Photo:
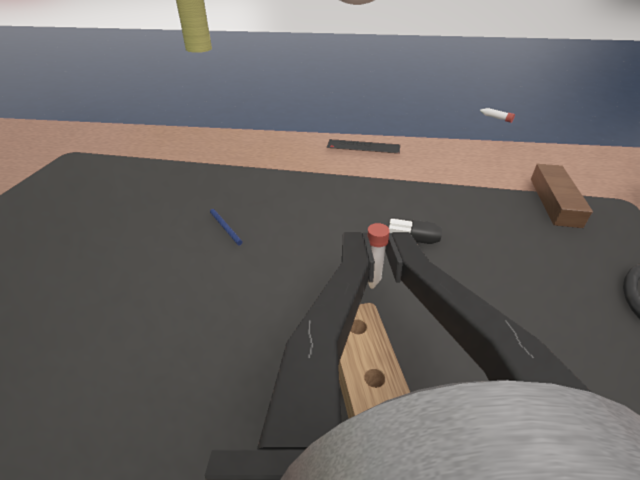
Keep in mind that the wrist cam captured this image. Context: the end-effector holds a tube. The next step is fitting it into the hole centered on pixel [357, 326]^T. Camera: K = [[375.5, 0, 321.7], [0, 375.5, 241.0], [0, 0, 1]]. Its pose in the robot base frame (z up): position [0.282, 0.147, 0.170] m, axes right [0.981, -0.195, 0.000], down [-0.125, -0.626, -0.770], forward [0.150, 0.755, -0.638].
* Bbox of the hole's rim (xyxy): [348, 319, 366, 333]
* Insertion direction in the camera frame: [0.00, 0.77, 0.64]
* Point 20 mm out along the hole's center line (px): (360, 299)
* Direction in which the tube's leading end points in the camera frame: [0.00, 0.77, 0.64]
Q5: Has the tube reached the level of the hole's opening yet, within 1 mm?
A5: No
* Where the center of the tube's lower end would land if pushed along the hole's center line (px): (370, 296)
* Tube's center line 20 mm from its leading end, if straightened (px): (375, 258)
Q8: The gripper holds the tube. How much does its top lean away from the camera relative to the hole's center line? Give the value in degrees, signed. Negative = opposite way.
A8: 0
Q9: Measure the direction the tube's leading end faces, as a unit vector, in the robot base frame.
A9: [0.00, 0.00, -1.00]
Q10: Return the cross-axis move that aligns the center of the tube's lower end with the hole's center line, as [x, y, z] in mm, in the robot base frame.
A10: [-12.2, -17.5, 0.0]
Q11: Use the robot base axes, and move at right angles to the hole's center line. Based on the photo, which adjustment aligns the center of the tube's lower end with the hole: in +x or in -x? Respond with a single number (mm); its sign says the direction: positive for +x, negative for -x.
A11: -12.2
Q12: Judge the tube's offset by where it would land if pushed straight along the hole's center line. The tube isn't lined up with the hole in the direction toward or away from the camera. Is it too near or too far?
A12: Too far
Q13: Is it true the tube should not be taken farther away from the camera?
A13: Yes
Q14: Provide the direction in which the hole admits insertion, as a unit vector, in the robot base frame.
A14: [0.00, 0.00, -1.00]
